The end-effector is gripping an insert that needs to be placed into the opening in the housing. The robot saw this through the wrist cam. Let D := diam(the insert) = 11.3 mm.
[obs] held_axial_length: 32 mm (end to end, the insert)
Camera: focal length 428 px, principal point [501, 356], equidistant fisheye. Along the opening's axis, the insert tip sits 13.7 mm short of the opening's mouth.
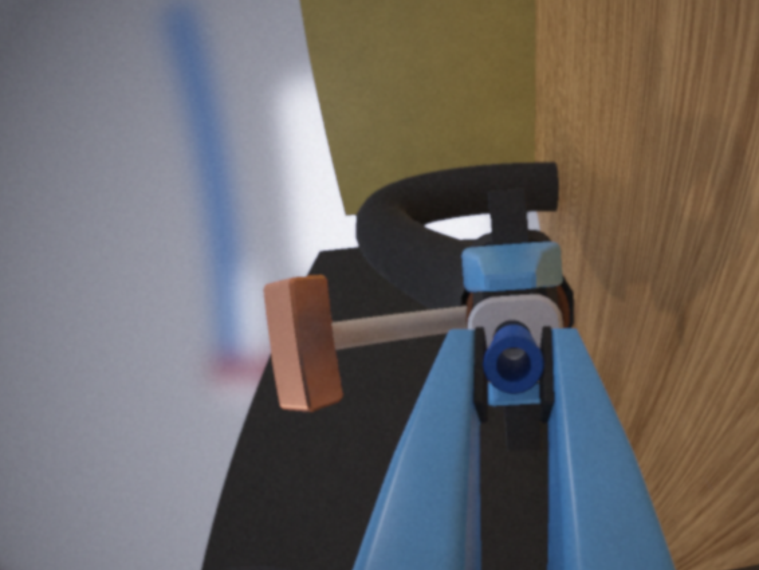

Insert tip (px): [513, 346]
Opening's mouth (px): [512, 339]
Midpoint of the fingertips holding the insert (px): [513, 341]
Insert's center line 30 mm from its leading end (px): [513, 363]
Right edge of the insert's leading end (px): [535, 346]
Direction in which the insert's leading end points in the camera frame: [0.03, -0.13, 0.99]
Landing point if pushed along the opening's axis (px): [514, 340]
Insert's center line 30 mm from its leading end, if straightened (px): [510, 369]
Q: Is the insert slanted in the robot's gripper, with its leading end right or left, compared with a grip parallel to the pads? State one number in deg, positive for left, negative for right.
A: 0.0
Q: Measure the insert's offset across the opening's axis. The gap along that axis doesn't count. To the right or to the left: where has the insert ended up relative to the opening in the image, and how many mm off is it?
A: To the right, 1 mm
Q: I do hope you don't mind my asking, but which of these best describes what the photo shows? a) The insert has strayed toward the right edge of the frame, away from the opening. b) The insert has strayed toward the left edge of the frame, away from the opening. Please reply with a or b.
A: a
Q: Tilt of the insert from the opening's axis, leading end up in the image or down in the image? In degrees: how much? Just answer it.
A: Down, 2.0 degrees
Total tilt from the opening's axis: 2.3 degrees
